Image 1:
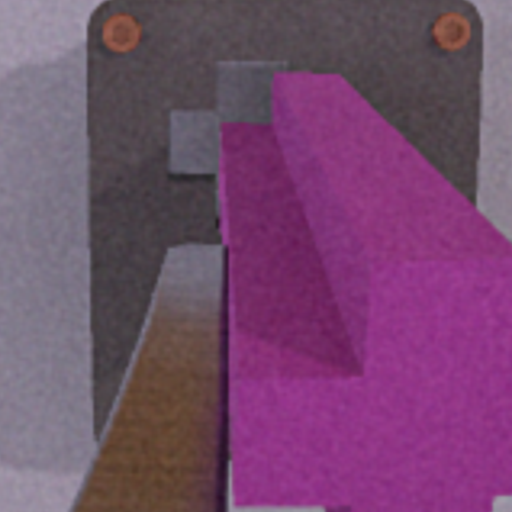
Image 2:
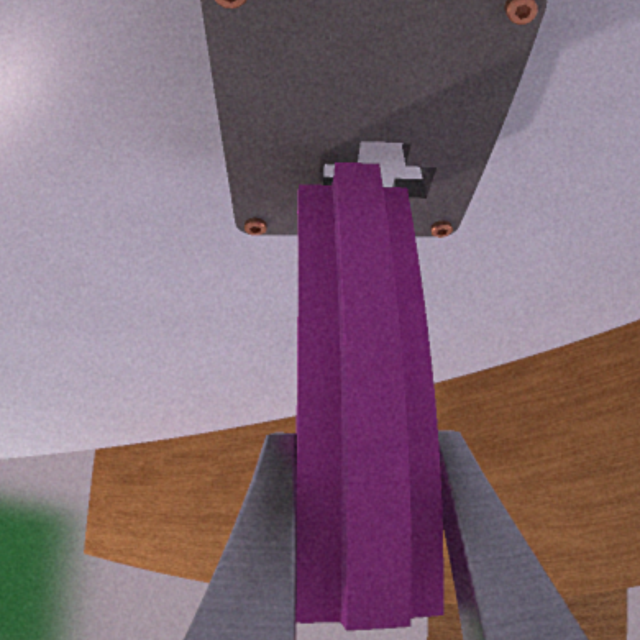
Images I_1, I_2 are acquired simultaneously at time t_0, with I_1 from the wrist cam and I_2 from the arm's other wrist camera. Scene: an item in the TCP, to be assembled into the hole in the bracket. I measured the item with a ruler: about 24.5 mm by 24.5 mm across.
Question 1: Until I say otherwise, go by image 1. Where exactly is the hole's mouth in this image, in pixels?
[253, 146]

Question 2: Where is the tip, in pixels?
[302, 155]

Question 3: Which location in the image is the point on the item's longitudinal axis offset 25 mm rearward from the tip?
[322, 198]

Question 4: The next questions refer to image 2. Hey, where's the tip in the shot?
[351, 199]

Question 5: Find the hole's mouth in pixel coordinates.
[378, 181]

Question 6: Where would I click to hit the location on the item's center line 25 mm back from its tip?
[358, 296]

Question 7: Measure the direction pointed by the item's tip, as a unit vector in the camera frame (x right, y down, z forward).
[0.04, -0.87, 0.50]

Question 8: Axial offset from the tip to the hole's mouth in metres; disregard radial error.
0.0056 m

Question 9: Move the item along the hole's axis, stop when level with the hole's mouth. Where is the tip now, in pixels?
[349, 180]

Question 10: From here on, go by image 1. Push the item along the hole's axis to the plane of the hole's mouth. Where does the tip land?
[299, 147]

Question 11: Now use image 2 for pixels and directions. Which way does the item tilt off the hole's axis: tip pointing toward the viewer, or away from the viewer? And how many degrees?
0°

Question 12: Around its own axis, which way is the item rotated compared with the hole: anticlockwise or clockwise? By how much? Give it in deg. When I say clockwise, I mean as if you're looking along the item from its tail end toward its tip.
1° clockwise

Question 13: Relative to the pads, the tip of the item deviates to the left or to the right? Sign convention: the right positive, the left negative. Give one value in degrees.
0
